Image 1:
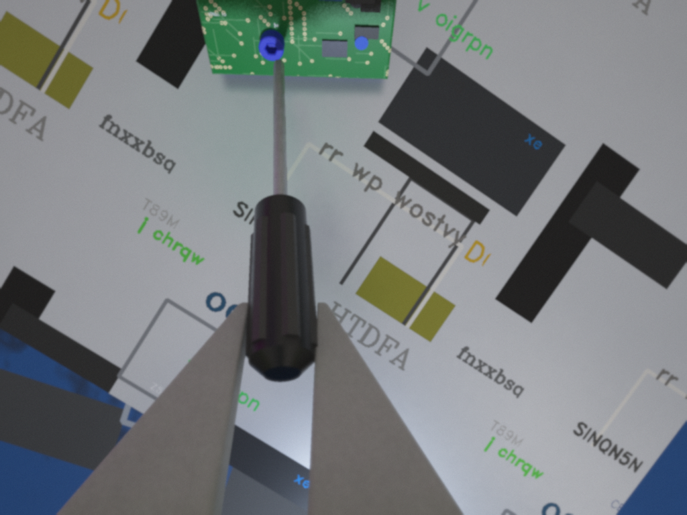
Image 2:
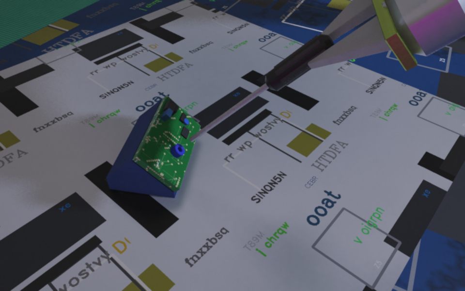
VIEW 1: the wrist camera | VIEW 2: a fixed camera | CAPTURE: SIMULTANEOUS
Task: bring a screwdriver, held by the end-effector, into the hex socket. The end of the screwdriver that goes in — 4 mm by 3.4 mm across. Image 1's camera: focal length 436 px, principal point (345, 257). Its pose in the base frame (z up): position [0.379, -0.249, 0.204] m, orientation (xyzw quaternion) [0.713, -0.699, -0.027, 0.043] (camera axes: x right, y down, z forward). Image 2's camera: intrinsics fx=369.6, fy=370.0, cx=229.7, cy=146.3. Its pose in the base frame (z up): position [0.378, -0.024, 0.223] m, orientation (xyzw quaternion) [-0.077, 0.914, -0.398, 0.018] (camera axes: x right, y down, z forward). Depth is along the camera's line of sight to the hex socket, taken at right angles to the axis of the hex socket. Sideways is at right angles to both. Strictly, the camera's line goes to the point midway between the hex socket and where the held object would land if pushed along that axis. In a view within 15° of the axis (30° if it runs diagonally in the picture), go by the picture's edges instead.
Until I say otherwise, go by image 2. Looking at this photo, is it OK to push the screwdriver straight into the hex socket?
Not yet. Swing the screwdriver's rear end 2° toward the bottom of the picture and 5° to the near side, pivoting on its tip. Shift the screwdriver 1.5 mm toward the bottom of the picture and 3.7 mm to the near side. Then push it straight in.

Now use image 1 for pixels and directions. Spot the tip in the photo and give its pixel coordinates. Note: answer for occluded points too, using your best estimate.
(278, 63)

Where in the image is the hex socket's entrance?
(271, 49)

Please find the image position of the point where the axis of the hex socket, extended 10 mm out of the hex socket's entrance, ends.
(268, 62)

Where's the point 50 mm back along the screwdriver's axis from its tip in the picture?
(279, 146)

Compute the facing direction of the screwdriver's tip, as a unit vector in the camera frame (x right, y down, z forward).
[-0.10, -0.78, 0.62]

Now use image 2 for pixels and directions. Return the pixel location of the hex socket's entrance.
(180, 149)

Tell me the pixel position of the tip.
(190, 140)

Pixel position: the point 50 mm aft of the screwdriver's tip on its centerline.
(240, 104)

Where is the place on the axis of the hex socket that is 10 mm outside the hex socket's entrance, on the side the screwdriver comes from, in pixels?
(189, 143)

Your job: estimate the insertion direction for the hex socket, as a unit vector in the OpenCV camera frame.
[-0.73, 0.42, 0.54]

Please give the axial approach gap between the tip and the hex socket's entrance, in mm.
10.5 mm

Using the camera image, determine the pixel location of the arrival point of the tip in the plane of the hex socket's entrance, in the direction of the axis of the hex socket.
(181, 145)

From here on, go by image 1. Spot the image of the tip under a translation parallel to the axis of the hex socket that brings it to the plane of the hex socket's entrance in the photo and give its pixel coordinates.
(281, 50)
